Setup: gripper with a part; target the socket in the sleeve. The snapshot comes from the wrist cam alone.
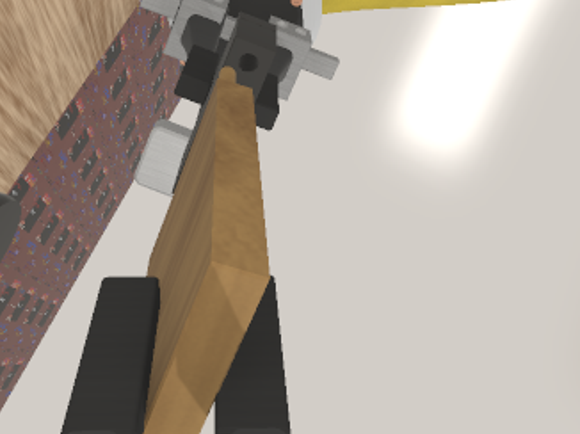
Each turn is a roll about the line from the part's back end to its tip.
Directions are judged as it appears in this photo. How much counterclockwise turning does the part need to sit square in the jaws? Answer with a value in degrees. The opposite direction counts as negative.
+20
